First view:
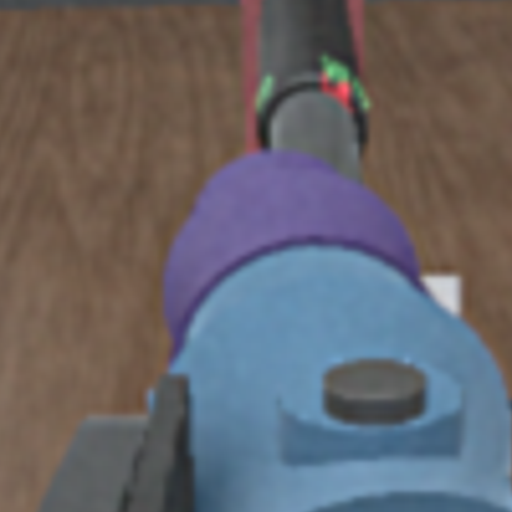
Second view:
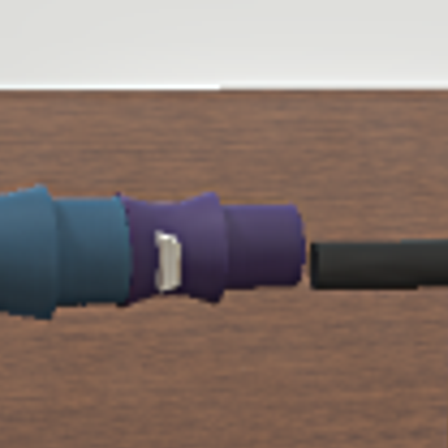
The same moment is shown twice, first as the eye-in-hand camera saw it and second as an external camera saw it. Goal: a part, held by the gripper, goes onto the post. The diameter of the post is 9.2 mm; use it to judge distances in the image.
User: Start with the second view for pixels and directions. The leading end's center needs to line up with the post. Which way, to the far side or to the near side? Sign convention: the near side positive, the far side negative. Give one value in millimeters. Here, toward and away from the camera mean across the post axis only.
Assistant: +3
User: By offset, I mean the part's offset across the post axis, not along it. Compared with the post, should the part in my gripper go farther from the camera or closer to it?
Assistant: It should go closer to the camera.
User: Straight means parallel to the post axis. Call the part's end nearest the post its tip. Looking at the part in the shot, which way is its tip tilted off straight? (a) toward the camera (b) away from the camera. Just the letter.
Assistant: b
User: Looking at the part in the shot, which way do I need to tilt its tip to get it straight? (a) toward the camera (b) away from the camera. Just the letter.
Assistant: a
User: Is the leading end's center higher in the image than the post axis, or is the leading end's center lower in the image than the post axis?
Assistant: higher
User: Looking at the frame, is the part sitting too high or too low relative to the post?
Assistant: Too high
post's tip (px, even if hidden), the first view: (321, 256)
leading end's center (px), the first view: (277, 235)
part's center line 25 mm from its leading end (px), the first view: (303, 337)
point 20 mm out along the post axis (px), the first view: (327, 336)
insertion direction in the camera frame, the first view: [-0.04, -0.44, 0.90]
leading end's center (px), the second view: (293, 245)
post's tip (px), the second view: (313, 265)
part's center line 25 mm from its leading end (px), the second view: (160, 249)
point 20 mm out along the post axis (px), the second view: (205, 267)
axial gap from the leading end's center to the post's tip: 3 mm
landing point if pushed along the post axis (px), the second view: (309, 245)
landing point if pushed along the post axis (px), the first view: (277, 225)
